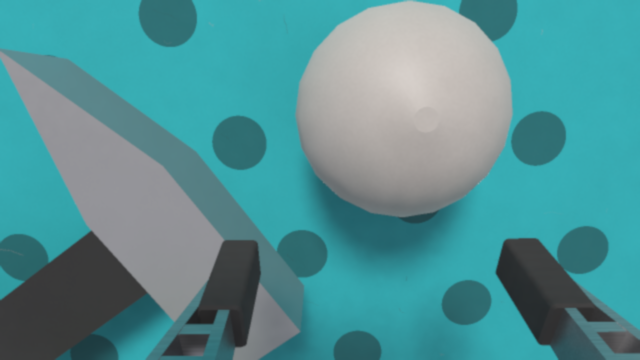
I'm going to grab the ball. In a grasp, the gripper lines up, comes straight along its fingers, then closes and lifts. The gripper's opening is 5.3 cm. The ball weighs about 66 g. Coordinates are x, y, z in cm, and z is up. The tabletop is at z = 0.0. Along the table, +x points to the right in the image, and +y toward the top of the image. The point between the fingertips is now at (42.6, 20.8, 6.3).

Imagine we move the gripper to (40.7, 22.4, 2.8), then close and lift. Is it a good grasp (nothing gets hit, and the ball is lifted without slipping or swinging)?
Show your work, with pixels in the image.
Open fingertips: (213, 161) and (388, 160)
Their height above the table: 2.8 cm
Way in: a finger hits the ball at (417, 187).
Answer: No.
